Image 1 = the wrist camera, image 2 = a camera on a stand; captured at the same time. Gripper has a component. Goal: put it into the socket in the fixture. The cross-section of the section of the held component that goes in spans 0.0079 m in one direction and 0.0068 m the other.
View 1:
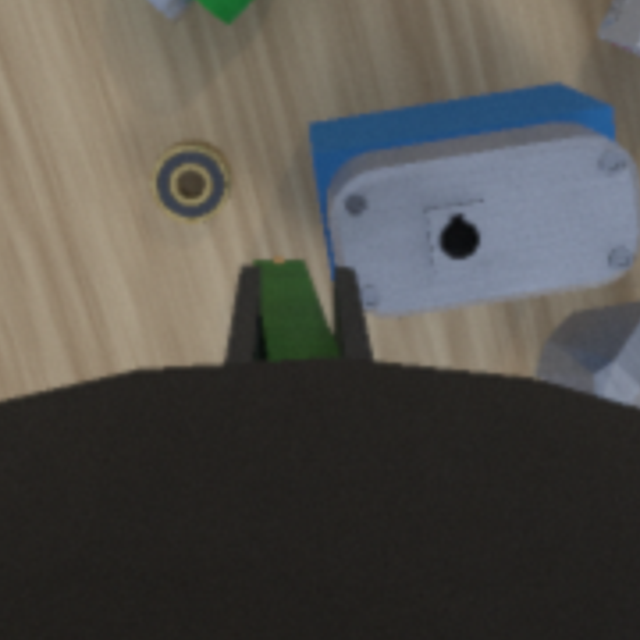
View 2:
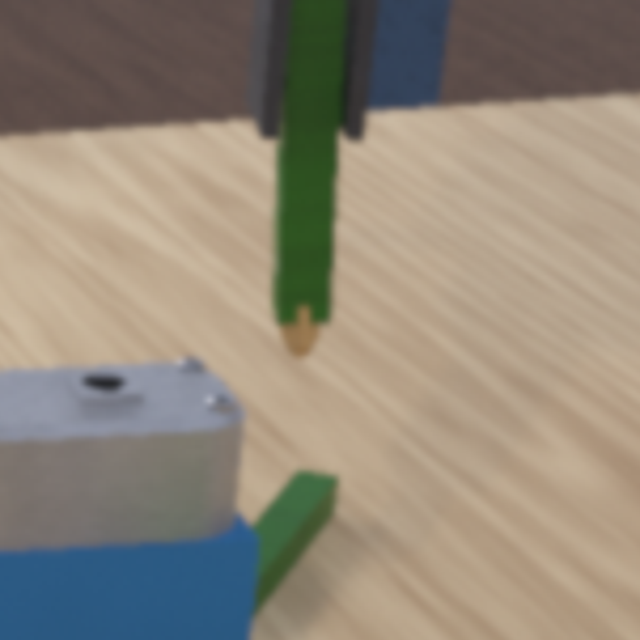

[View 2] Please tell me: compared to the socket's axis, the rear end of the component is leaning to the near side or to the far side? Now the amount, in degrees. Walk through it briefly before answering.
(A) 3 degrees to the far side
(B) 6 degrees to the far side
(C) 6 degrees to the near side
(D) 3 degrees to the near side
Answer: If it were straight, the component would be seen about 70° from end-on
It's seen about 67° from end-on
Its rear end leans 70 - 67 = 3° to the near side, so its tip points to the far side
Answer: D
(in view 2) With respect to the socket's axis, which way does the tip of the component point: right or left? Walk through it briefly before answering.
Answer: Tip at (299, 354)
50 mm back along its center line: (310, 68)
If it were straight, that would be at (328, 64)
The difference has a component of 17.9 px left
At about 6.12 px/mm, that's 17.9 / 6.12 = 2.9 mm
Its rear end leans asin(2.9 / 50) = 3° that way, so its tip points right
Answer: right
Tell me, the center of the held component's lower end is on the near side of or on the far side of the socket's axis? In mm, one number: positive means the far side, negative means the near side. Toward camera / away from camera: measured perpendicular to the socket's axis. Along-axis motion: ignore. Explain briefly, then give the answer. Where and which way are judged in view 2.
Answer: View 2: tip at (299, 354), socket at (104, 382)
View 1: tip at (276, 275), socket at (459, 239)
Let g be the gap along the axis, d the offset away from view 2's camera, and s the offset to the right in view 2
s ≈ 33.2 mm
In view 2 it looks 6.5 mm out along the axis: 0.94 g + 0.35 d - 0.01 s = 6.5
In view 1 it looks -32.4 mm across the axis (right is positive): -0.65 d - 0.76 s = -32.4
Solving: g = 3.2 mm, d = 11.0 mm
Answer: +11.0
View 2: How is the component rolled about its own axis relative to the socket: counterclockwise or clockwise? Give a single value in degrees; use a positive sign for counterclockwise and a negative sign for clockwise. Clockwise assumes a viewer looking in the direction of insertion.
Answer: -10
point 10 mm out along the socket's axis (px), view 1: (467, 252)
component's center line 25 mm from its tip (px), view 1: (284, 308)
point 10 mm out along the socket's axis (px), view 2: (107, 326)
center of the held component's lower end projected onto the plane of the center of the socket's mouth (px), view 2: (297, 371)
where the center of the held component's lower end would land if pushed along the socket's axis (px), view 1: (276, 270)
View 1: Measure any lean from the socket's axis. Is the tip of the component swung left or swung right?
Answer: It's swung left.
